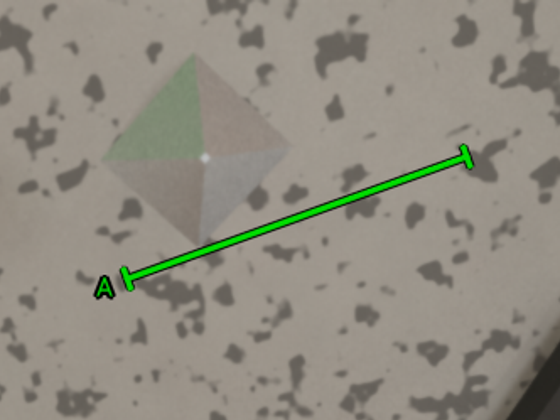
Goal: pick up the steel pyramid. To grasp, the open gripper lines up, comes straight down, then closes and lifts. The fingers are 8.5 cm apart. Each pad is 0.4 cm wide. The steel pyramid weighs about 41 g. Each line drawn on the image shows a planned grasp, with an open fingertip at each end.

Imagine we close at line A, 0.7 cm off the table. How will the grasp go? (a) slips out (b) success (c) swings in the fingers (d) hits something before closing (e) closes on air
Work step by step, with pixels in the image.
Open fingertips: (127, 278) and (466, 156)
Way in: clear.
Between the pads: nothing. They close 0.6 cm short of it.
Answer: e
